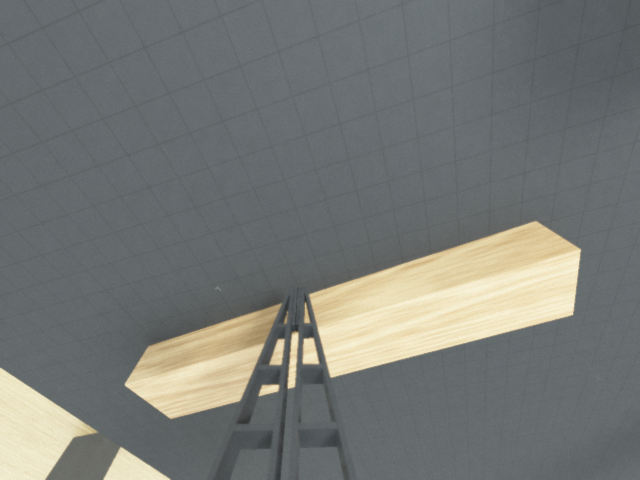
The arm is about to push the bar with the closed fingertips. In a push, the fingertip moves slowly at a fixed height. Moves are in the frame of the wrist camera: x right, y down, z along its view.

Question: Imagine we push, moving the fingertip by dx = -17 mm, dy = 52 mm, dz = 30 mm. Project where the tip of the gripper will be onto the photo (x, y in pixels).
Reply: (275, 366)

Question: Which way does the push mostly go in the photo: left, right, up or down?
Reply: down

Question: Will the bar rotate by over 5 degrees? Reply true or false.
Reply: true
